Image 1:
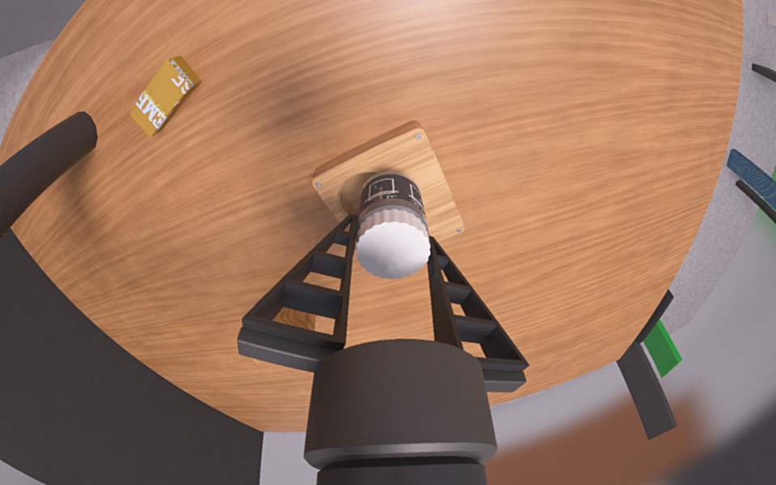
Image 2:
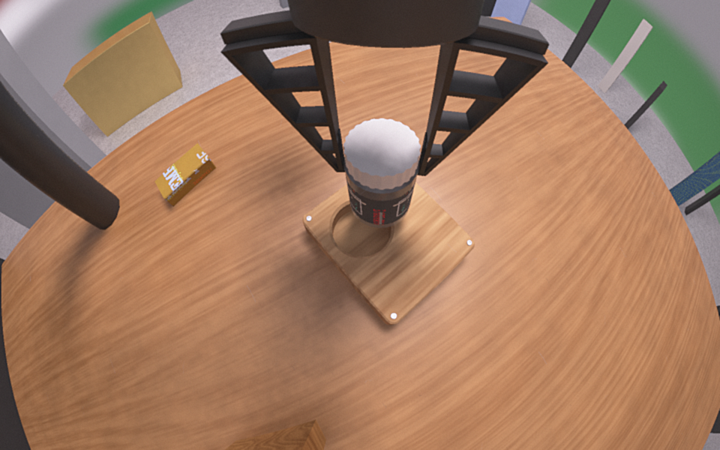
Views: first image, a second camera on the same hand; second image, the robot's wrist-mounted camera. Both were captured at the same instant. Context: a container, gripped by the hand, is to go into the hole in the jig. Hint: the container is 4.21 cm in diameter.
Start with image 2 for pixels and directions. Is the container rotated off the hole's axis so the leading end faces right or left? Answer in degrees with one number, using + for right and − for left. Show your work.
Leading end at (380, 201)
50 mm back along its center line: (381, 157)
If it were straight, that would be at (387, 160)
The difference has a component of 6.2 px left
At about 1.83 px/mm, that's 6.2 / 1.83 = 3.4 mm
Its rear end leans asin(3.4 / 50) = 4° that way, so its leading end points right
Final answer: +4
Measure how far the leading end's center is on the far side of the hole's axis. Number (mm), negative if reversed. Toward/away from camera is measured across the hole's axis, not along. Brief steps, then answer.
Image 2: leading end at (380, 201), hole at (361, 226)
Image 1: leading end at (390, 196), hole at (368, 199)
Let g be the gap along the axis, d the offset away from image 2's camera, and s the offset to the right in image 2
s ≈ 10.4 mm
In image 2 it looks 18.7 mm out along the axis: 0.37 g + 0.93 d - 0.06 s = 18.7
In image 1 it looks -1.7 mm out along the axis: 0.53 g - 0.78 d + 0.32 s = -1.7
Solving: g = 13.3 mm, d = 15.5 mm
Final answer: +15.5
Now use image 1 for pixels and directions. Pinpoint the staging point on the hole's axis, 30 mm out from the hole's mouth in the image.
(369, 223)
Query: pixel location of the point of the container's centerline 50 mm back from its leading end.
(392, 240)
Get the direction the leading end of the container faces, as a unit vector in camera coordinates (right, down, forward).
[-0.01, -0.61, 0.79]
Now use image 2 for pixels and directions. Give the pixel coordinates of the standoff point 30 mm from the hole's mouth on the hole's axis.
(363, 209)
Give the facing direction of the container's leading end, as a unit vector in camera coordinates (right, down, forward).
[0.04, 0.41, 0.91]
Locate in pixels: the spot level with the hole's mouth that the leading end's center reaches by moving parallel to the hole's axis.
(378, 209)
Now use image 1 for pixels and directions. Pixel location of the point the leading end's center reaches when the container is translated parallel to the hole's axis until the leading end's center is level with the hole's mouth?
(389, 187)
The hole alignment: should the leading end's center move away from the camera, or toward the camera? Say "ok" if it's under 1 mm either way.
Away
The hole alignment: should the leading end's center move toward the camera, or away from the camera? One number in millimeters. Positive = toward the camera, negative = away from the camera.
-9.4
